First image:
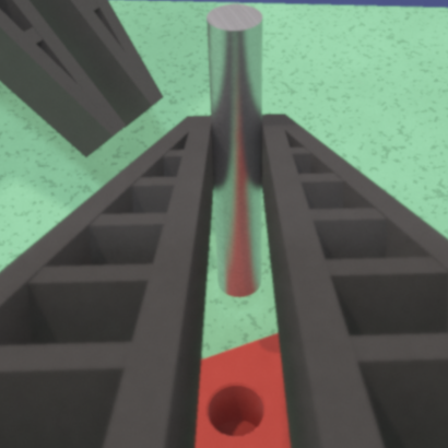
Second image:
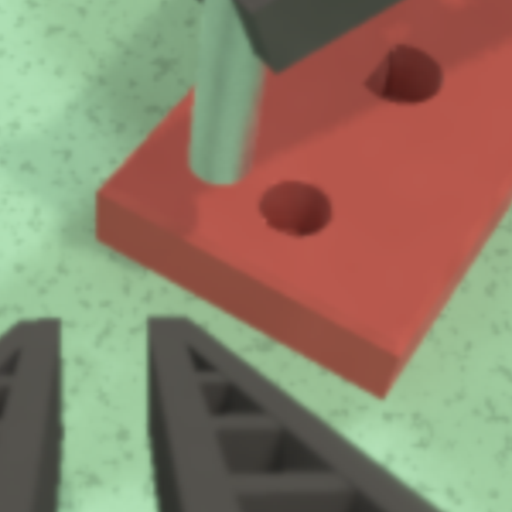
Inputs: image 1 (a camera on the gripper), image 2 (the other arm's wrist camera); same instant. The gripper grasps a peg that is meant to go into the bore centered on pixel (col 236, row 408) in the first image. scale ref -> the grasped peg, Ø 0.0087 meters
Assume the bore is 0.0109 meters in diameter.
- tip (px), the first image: [239, 280]
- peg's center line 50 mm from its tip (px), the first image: [235, 64]
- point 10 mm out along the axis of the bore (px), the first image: [235, 376]
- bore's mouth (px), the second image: [296, 206]
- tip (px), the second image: [220, 160]
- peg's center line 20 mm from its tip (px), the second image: [234, 51]
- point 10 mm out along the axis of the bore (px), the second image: [305, 162]
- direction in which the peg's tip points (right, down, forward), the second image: [-0.03, 0.59, 0.81]
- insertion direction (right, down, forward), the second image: [-0.03, 0.59, 0.81]
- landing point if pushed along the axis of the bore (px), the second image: [209, 246]
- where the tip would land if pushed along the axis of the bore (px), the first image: [240, 342]
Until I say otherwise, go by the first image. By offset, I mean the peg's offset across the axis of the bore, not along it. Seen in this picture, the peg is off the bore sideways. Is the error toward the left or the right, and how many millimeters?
Toward the right, 1.3 mm
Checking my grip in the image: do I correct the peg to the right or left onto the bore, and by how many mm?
Left, 1.3 mm
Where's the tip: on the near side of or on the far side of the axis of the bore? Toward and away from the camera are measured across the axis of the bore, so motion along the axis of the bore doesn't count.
far side
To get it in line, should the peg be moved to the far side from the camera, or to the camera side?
To the camera side, 15.4 mm.
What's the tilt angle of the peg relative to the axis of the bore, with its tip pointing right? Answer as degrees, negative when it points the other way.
0
